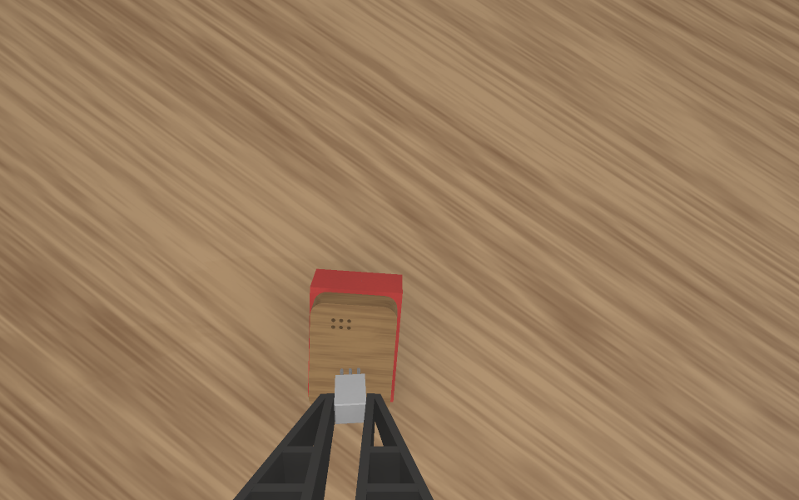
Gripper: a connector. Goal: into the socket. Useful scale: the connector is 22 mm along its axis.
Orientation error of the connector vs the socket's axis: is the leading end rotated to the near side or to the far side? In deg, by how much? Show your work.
If it were straight, the connector would be seen about 34° from end-on
It's seen about 29° from end-on
Its back end leans 34 - 29 = 5° to the near side, so its leading end points to the far side
Answer: far side, 5 degrees
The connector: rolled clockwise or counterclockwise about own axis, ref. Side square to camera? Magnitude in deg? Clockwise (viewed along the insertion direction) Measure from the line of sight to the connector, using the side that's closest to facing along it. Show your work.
Across its leading end, its midline runs from (340, 373) to (359, 372)
Square to the camera, that would run from (340, 373) to (359, 373)
So it's rolled about 1° counterclockwise
Answer: counterclockwise, 1 degree
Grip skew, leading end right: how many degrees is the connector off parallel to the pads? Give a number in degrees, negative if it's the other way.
-5
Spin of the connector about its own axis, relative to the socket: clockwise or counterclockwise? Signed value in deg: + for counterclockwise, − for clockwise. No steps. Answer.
4
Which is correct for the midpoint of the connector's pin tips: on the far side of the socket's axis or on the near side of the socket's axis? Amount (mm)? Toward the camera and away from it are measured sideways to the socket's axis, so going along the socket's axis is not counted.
far side, 8.1 mm
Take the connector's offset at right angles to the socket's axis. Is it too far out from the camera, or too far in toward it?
Too far out from the camera, 8.1 mm.
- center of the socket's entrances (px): (341, 324)
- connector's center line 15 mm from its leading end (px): (350, 400)
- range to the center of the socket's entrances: 18.3 cm
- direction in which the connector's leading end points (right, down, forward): [-0.09, -0.29, 0.95]
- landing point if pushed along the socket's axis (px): (353, 348)
